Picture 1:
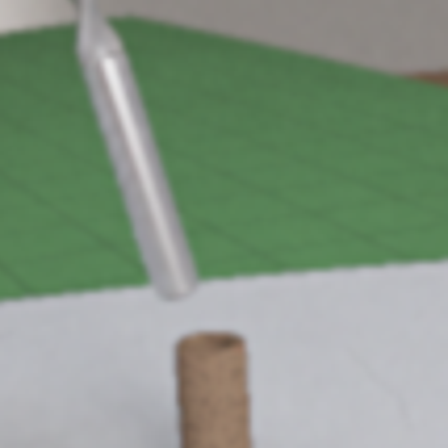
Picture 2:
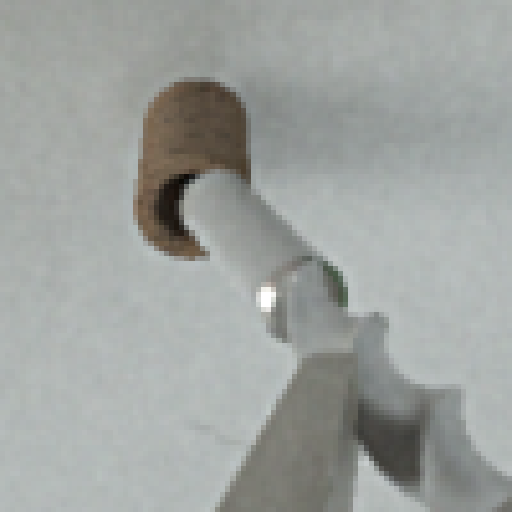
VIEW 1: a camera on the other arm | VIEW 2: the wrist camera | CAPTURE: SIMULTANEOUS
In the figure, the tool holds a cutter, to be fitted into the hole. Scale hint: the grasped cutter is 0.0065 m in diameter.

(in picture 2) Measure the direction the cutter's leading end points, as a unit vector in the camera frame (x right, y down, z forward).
[-0.36, -0.05, 0.93]

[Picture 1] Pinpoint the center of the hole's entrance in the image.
x=210, y=341

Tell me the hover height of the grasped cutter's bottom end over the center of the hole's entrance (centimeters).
0.7

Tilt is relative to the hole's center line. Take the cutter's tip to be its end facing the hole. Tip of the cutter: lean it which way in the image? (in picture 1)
Left

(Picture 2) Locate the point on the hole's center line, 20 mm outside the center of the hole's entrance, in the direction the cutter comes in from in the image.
x=188, y=300

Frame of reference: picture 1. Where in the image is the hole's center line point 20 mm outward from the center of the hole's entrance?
x=202, y=209

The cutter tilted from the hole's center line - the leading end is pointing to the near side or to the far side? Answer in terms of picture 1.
near side

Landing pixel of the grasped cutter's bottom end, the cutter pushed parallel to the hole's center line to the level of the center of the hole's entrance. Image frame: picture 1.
x=182, y=341

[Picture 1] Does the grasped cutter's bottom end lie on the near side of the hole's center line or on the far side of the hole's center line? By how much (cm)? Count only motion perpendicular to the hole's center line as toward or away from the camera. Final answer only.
0.1 cm to the far side

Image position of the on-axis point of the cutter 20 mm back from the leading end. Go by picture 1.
x=137, y=164

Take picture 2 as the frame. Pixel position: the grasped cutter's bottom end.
x=216, y=204

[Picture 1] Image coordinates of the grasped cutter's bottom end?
x=179, y=294

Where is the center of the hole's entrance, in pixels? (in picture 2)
x=192, y=208

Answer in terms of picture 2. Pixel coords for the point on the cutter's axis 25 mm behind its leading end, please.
x=273, y=267

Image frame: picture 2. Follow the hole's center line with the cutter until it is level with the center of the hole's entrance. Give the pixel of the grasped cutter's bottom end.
x=216, y=174
